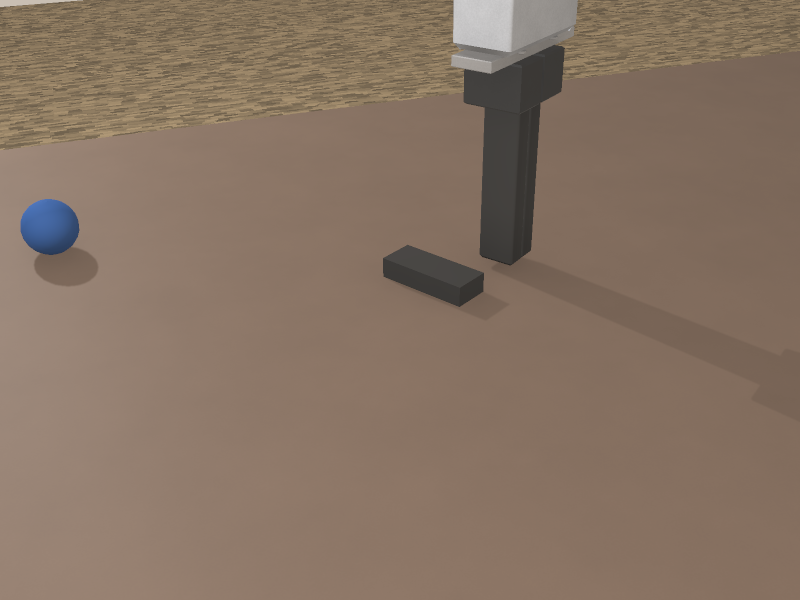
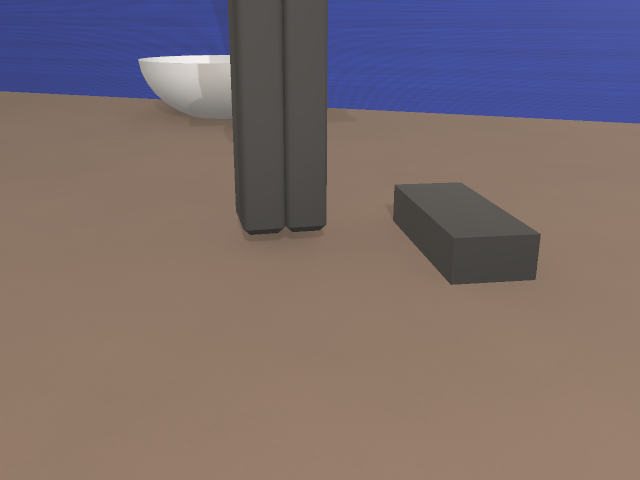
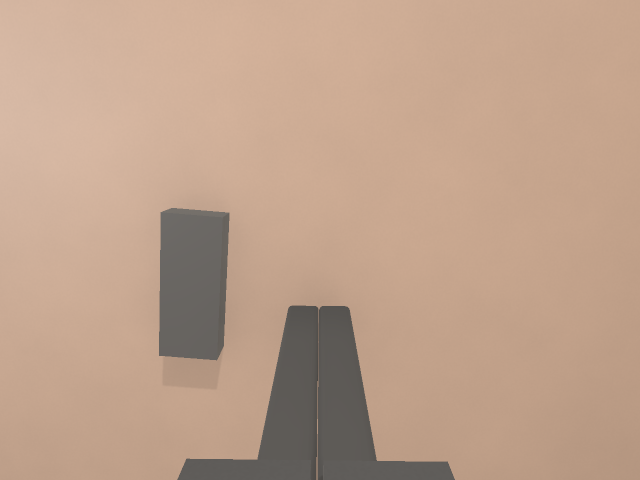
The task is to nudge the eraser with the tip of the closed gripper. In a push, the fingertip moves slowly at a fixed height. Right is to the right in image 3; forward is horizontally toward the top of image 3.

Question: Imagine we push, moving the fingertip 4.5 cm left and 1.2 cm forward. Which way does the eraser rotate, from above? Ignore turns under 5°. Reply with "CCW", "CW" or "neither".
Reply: CW

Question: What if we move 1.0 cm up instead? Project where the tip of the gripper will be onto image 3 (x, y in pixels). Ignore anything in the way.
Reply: [318, 341]

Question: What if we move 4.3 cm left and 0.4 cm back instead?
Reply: [209, 341]

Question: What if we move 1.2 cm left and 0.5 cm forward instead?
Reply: [288, 319]
